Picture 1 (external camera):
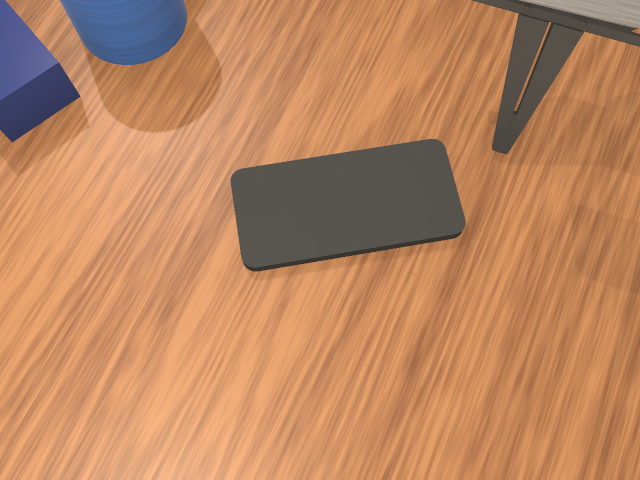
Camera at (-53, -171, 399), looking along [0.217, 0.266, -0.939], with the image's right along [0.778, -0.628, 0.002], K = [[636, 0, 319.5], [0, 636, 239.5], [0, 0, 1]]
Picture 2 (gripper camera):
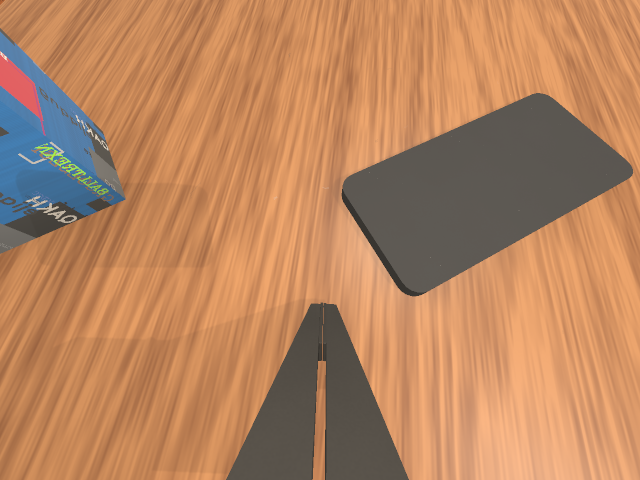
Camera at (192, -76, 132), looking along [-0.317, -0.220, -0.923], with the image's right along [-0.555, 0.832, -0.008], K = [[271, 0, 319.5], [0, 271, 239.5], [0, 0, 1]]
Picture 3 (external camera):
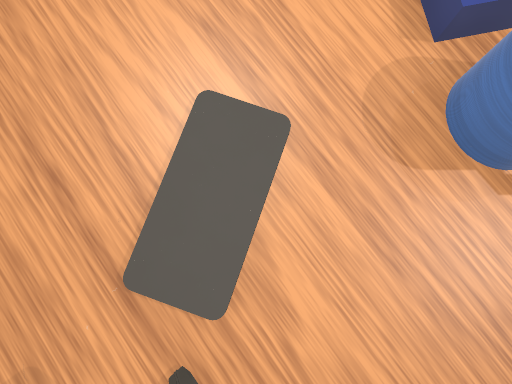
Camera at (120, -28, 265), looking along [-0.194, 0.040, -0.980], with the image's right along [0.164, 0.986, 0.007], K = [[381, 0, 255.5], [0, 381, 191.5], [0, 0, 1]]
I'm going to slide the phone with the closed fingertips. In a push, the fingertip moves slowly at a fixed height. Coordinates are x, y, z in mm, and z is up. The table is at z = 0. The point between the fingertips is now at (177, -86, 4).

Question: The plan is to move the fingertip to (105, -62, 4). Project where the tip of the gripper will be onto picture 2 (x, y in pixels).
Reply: (435, 219)

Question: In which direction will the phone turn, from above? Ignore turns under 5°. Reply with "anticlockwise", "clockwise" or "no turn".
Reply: no turn

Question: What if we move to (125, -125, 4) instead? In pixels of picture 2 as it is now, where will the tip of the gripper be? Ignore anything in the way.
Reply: (315, 189)
